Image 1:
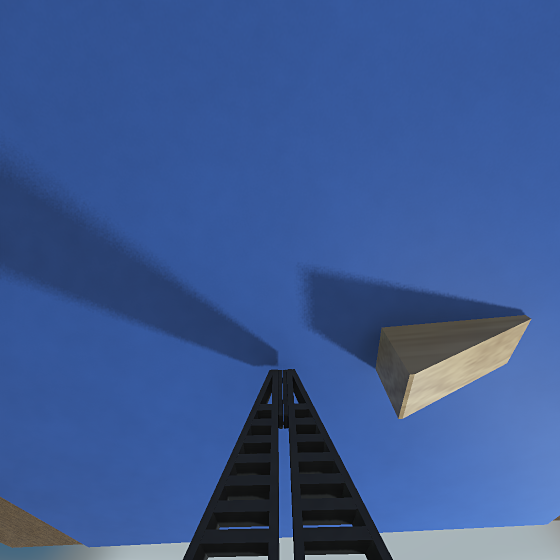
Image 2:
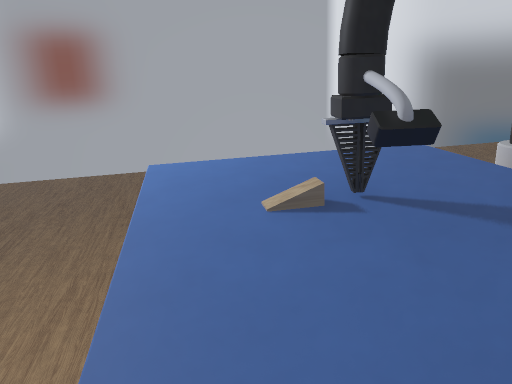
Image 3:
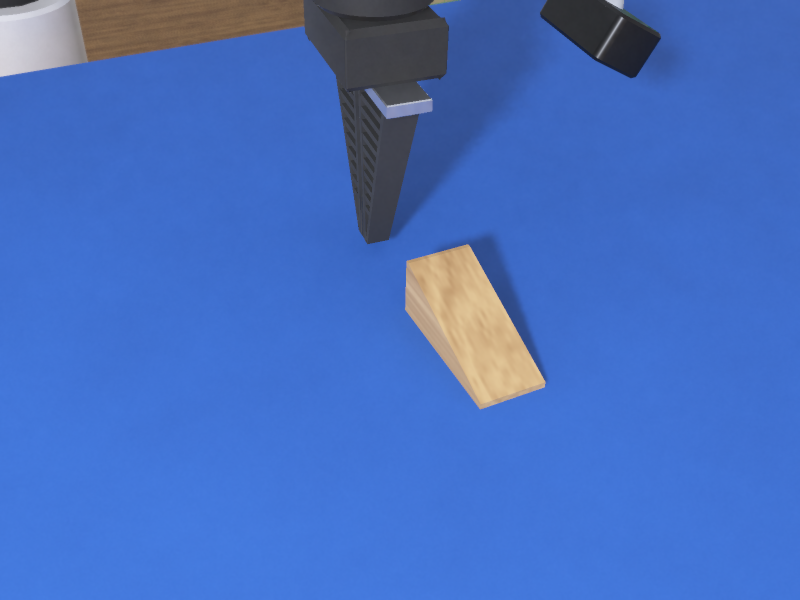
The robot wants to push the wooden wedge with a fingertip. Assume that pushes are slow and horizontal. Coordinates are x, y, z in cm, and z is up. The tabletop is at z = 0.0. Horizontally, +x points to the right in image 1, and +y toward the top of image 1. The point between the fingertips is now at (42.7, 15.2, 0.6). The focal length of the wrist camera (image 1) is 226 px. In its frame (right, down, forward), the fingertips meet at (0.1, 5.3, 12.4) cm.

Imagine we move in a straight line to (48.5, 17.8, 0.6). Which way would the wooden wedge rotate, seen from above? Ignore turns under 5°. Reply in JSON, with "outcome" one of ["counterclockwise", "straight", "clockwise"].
{"outcome": "clockwise"}

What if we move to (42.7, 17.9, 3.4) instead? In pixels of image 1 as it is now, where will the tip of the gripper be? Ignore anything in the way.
(284, 393)

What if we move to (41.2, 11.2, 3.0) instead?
(256, 464)

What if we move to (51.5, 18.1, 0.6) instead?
(462, 336)

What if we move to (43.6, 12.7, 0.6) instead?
(298, 403)
